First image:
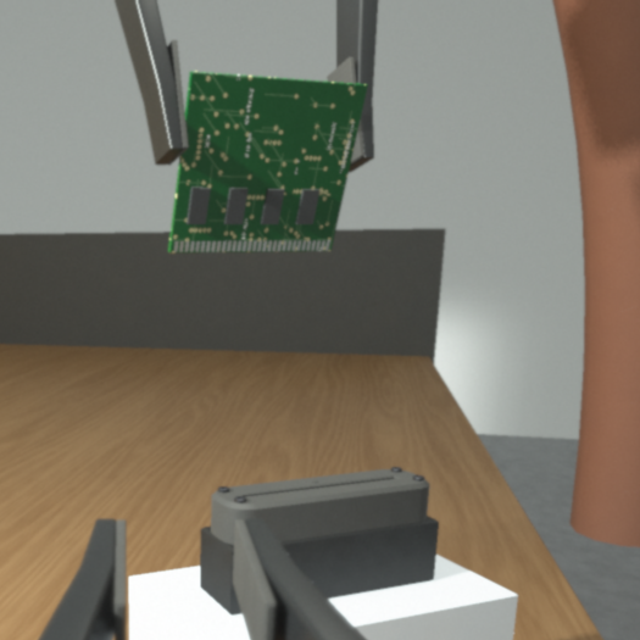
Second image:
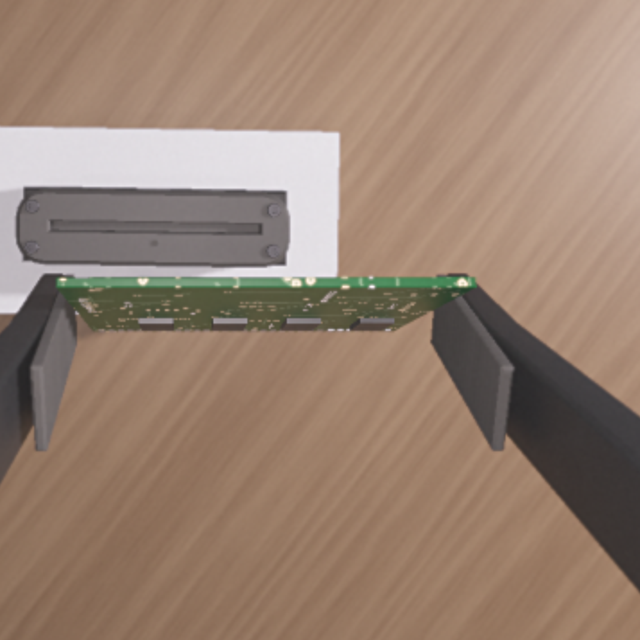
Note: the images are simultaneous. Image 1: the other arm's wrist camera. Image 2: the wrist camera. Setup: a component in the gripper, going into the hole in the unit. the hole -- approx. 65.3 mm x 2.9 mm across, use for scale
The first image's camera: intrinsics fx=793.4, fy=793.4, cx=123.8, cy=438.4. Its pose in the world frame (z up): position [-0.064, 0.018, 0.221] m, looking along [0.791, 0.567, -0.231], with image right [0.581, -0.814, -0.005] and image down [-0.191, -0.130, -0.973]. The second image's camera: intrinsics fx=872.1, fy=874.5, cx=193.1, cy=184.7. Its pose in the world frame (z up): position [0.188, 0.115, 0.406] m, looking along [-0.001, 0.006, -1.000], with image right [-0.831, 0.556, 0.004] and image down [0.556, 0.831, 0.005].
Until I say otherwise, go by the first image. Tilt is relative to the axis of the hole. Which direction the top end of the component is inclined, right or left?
It is inclined to the right.

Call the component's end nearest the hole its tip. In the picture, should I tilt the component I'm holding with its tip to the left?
No

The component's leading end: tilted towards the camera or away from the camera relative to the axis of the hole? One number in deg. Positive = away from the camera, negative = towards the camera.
14.3

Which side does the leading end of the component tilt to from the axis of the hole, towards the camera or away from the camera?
Away

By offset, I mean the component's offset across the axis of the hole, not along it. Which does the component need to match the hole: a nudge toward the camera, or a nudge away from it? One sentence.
It needs a nudge toward the camera.

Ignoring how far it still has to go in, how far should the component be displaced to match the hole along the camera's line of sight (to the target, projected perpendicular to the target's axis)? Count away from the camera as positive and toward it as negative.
-2.4 mm

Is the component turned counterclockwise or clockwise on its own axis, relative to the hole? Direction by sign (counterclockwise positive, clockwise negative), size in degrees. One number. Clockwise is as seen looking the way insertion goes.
1.0
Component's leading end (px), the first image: [252, 251]
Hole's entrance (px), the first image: [322, 485]
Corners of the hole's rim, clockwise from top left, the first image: [240, 494], [393, 475], [398, 477], [244, 496]
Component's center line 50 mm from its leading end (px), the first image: [279, 97]
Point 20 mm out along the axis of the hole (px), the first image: [325, 432]
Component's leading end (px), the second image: [243, 328]
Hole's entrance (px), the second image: [155, 227]
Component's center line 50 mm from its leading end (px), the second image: [263, 288]
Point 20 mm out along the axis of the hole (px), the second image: [152, 231]
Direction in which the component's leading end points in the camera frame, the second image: [-0.01, 0.28, 0.96]
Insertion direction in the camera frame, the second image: [0.00, 0.00, 1.00]
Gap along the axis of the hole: 83.4 mm
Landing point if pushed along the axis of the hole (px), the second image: [227, 282]
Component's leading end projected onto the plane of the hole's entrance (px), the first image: [245, 479]

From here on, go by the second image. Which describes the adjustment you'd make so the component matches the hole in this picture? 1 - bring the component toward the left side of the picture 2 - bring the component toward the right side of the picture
1

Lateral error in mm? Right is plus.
22.2 mm
